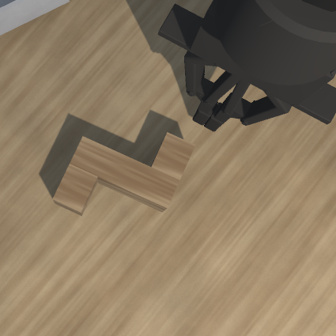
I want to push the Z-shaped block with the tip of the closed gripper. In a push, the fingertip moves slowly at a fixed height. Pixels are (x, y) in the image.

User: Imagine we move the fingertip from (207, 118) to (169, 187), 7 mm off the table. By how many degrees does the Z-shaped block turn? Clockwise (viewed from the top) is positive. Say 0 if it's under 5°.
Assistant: 24

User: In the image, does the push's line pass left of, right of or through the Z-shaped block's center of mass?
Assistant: Right of it

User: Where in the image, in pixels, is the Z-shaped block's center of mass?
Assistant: (123, 175)

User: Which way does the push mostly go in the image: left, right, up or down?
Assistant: down
